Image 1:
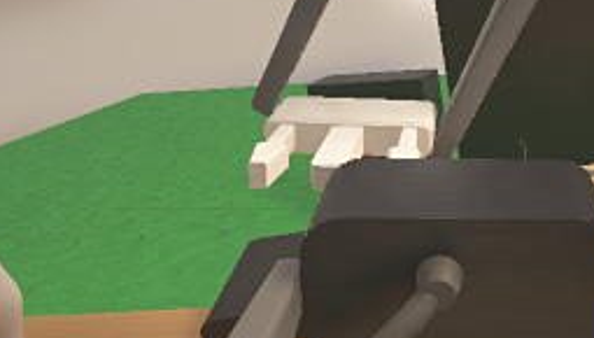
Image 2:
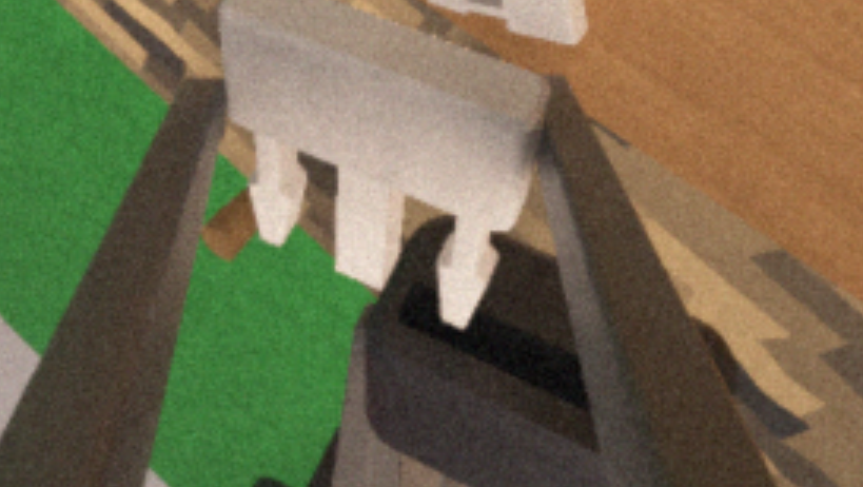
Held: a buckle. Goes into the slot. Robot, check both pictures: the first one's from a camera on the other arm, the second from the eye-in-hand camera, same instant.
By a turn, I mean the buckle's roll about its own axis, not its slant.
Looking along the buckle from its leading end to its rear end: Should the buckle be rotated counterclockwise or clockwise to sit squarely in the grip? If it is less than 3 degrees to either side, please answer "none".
clockwise
